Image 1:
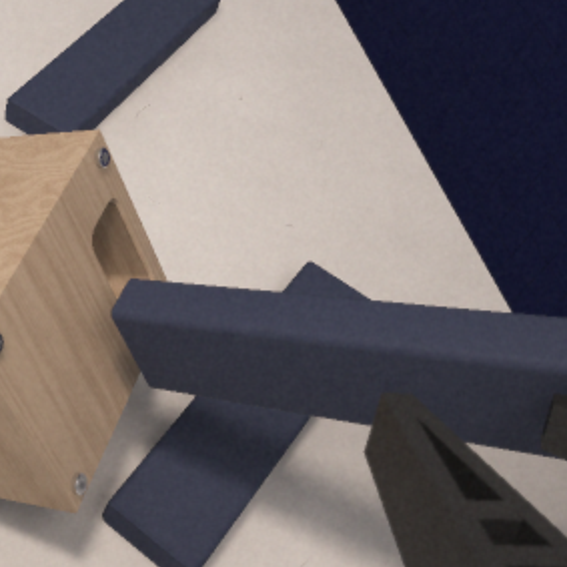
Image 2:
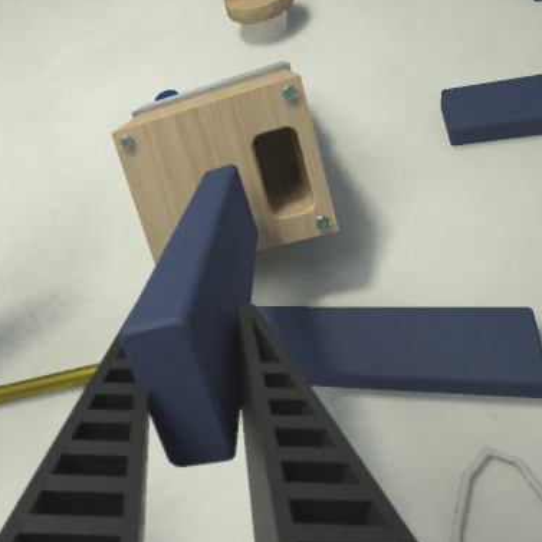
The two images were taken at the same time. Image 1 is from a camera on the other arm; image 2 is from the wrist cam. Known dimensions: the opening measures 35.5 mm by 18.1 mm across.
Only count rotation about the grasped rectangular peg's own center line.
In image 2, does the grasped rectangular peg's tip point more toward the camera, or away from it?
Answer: Away

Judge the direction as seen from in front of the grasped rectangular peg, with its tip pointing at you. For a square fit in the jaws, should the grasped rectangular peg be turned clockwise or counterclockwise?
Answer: Counterclockwise

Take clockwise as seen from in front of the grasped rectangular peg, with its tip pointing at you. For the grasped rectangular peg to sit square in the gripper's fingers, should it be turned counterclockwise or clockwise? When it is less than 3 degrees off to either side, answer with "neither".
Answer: Counterclockwise

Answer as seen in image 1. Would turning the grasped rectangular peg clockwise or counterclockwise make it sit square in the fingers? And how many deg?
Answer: 21 degrees clockwise
